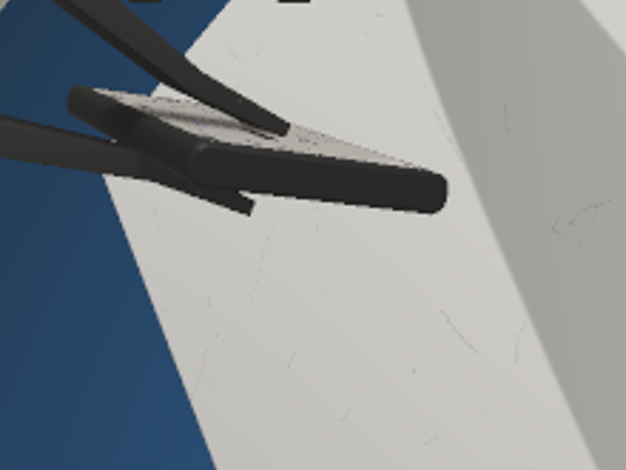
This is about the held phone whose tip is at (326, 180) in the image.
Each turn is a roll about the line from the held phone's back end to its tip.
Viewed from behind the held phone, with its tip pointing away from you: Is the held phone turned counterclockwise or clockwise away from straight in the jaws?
clockwise
